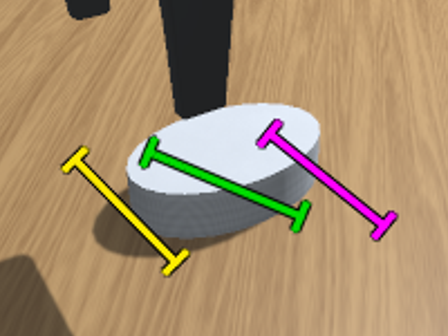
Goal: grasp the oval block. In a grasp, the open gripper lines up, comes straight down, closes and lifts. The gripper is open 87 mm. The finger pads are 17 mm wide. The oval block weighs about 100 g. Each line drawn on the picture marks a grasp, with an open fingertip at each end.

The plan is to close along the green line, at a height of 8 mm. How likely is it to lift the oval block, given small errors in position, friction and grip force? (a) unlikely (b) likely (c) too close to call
b
